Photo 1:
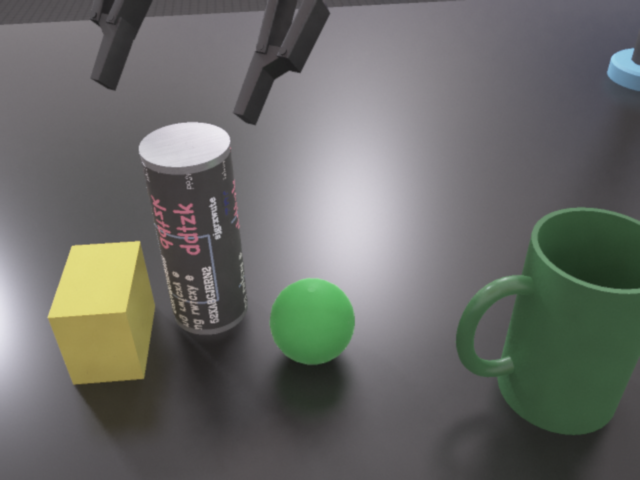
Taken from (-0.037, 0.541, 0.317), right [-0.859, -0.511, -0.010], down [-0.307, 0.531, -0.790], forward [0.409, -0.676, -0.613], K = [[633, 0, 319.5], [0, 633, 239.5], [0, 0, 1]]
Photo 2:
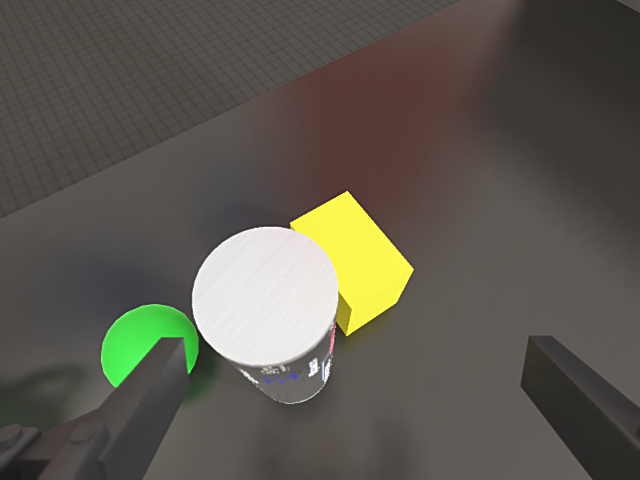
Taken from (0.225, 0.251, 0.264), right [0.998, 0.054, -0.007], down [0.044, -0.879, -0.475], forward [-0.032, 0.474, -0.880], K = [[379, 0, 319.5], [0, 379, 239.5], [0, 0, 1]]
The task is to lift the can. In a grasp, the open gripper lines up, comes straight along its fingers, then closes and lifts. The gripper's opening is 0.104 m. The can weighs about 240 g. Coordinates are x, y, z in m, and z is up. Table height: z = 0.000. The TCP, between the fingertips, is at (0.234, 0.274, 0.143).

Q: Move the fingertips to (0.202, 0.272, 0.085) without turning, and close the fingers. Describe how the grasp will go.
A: It slips out as the fingers close.

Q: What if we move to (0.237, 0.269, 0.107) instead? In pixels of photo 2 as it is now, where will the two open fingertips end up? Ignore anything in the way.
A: (221, 392) and (490, 392)

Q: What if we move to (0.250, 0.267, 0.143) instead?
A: (234, 389) and (583, 389)
